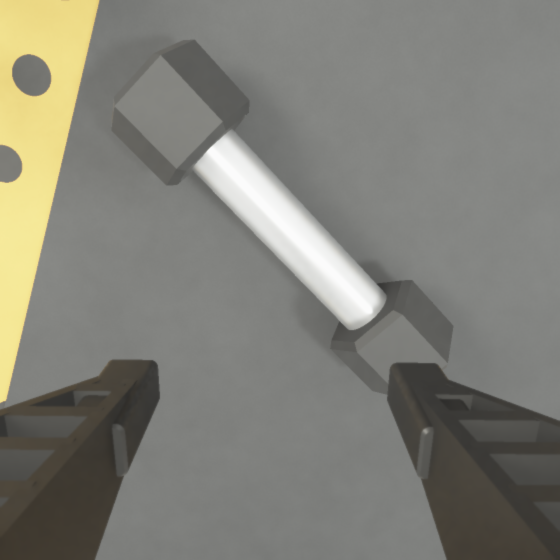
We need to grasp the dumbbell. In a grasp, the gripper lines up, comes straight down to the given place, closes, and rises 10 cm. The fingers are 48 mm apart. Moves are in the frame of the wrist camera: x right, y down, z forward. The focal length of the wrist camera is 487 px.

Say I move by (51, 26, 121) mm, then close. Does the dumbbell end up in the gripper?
No

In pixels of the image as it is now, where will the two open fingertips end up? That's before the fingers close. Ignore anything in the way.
(337, 382) and (441, 383)

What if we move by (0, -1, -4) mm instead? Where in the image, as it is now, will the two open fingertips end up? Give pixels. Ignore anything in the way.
(154, 381) and (392, 383)

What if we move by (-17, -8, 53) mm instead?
(148, 319) and (299, 321)

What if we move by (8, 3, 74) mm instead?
(233, 346) and (365, 347)

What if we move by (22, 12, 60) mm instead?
(270, 379) and (413, 381)

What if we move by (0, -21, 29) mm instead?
(185, 278) and (364, 281)

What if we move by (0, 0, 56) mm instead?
(202, 345) and (349, 346)

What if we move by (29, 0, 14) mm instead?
(297, 368) and (497, 370)
